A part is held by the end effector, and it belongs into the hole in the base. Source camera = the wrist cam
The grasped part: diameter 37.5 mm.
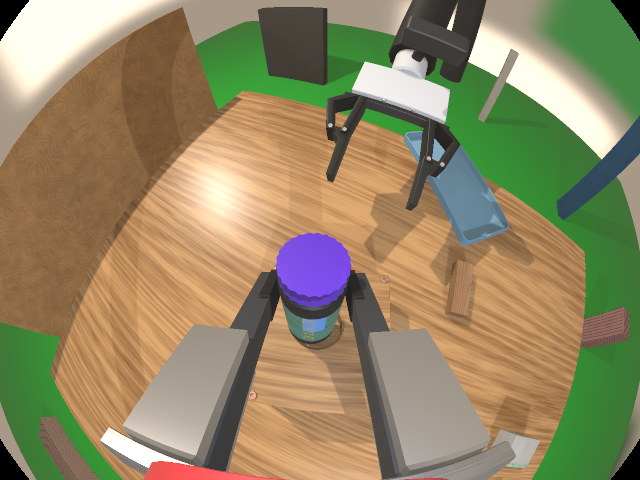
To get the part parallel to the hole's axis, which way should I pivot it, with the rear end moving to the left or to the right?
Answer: Left
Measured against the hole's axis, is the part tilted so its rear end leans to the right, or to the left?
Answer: Right
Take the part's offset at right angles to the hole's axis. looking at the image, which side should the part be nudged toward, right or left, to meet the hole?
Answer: right
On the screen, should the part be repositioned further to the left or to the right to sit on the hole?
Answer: It should be repositioned further to the right.
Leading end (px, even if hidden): (311, 322)
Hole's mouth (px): (317, 323)
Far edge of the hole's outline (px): (315, 300)
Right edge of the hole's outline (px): (342, 321)
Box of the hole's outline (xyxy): [292, 300, 342, 347]
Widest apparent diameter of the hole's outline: 50 px
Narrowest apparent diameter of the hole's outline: 47 px
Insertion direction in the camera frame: [-0.01, 0.60, 0.80]
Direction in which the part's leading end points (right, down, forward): [-0.05, 0.61, 0.79]
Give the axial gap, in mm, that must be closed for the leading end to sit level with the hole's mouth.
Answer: Can't tell exactly from this far: about 0 to 13 mm. A closer look would help.
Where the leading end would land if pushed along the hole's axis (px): (311, 323)
